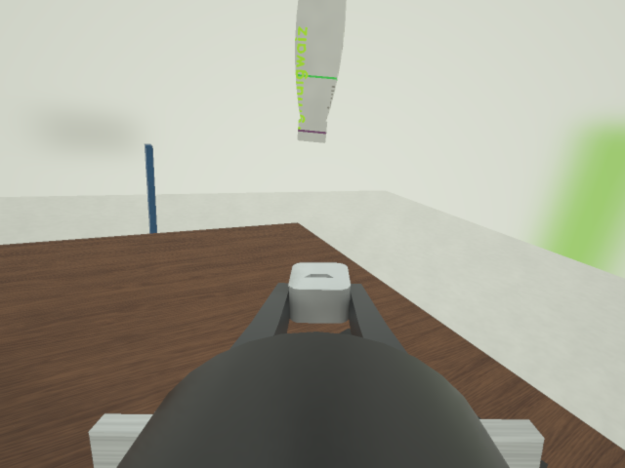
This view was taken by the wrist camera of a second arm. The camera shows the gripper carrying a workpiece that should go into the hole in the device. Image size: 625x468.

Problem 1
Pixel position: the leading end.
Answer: (311, 141)

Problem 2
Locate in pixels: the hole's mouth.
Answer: (318, 275)

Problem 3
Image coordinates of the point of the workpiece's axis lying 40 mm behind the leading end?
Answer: (320, 36)

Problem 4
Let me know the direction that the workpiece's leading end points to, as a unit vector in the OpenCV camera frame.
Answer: [-0.09, 0.95, 0.31]

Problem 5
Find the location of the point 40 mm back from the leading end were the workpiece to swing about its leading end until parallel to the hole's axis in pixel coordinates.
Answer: (311, 36)

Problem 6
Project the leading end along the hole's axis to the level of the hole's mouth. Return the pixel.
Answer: (311, 277)

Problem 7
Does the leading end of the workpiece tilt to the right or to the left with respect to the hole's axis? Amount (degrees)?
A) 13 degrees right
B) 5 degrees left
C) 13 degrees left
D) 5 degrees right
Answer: B

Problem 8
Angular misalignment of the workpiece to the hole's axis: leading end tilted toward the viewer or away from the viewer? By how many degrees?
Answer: 0 degrees

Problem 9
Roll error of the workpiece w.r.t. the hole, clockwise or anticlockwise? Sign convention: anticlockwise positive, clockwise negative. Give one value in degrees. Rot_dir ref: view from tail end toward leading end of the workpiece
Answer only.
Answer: -5
